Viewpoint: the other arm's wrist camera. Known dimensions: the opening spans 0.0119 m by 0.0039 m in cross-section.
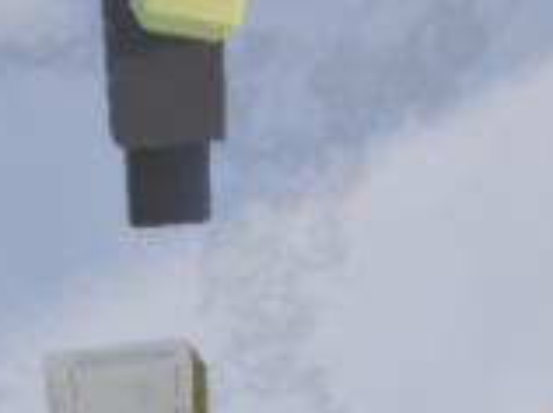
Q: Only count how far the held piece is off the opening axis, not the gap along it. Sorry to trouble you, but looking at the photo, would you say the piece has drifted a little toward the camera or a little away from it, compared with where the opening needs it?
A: away
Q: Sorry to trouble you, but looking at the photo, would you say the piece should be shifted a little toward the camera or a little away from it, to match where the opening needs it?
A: toward
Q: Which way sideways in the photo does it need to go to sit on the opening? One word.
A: left
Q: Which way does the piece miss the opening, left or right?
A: right
